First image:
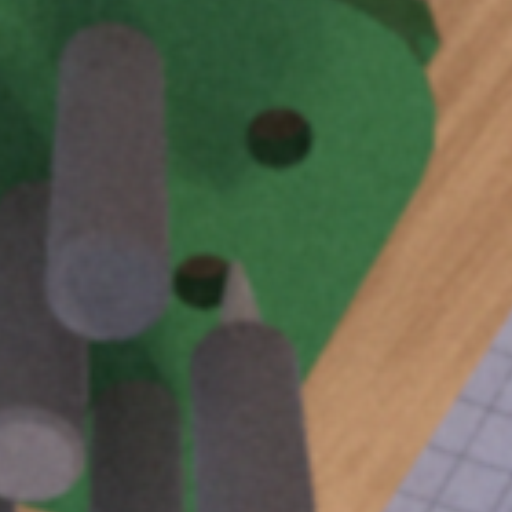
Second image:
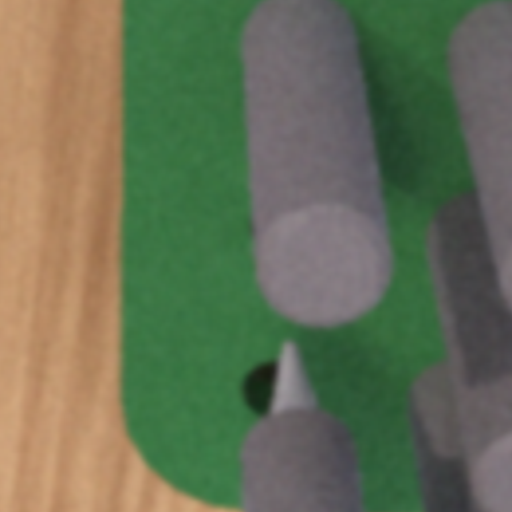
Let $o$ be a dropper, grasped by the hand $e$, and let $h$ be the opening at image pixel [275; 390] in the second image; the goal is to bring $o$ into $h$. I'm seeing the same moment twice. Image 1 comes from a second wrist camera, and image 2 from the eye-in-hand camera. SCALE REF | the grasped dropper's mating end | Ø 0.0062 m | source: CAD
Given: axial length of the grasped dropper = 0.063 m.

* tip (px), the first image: (235, 265)
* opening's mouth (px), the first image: (279, 138)
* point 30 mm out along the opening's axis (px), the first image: (298, 283)
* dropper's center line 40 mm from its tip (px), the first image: (254, 491)
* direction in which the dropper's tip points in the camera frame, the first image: [-0.07, -0.65, 0.76]
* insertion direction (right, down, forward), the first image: [-0.07, -0.65, 0.76]
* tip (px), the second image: (290, 346)
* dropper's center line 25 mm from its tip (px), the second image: (301, 490)
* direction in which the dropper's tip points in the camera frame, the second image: [-0.07, -0.65, 0.76]
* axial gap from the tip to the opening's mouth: 9.6 mm
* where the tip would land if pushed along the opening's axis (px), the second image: (286, 298)
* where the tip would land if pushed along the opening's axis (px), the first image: (231, 221)
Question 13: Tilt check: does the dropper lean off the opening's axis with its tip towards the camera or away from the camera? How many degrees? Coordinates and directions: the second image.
0°
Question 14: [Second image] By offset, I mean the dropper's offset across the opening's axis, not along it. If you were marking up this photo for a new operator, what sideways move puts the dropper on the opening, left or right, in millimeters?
Left, 1.9 mm
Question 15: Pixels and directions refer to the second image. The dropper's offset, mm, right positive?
1.9 mm
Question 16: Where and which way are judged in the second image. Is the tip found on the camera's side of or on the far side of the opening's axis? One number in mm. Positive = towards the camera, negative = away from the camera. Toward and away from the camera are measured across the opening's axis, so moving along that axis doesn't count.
11.1
